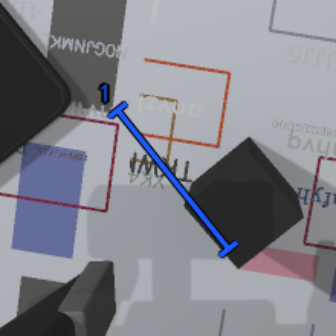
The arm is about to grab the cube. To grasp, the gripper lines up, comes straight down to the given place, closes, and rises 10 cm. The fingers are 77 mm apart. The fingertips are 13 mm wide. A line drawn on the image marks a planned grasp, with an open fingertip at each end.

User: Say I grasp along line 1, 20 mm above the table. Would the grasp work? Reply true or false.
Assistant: false
